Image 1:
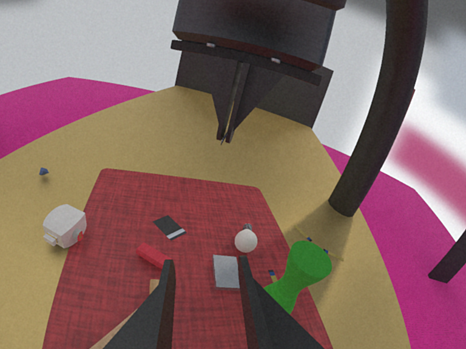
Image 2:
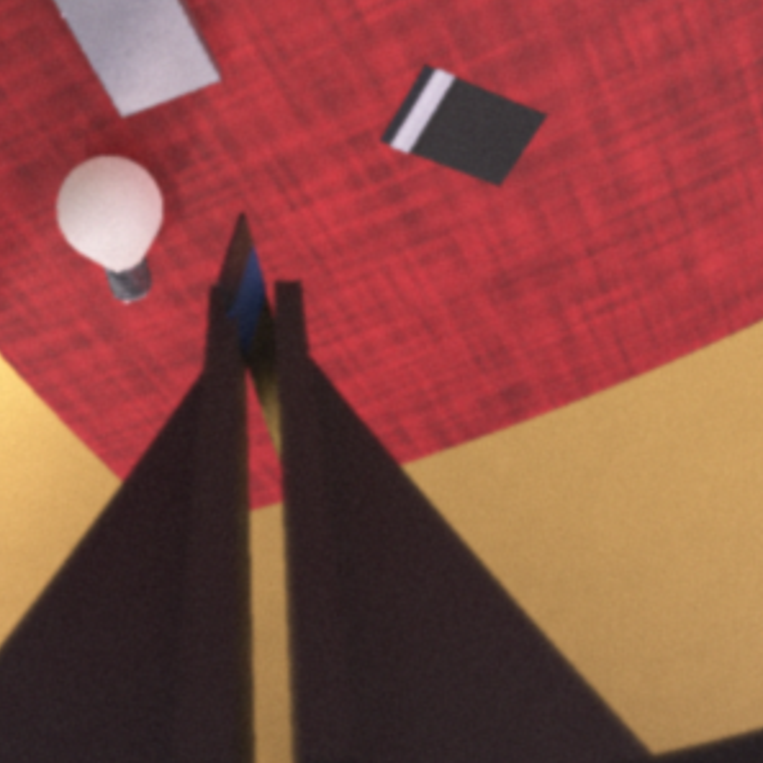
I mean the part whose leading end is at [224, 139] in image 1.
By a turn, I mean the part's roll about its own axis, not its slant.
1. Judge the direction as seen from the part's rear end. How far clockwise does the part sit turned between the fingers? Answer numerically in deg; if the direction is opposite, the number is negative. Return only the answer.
-15
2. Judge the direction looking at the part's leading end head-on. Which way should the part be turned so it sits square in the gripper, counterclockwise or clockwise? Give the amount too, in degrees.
counterclockwise, 15°
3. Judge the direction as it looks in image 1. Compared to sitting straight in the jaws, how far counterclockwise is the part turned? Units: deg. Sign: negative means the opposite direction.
-15
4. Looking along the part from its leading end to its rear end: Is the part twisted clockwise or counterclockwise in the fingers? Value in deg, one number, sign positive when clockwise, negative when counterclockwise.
15
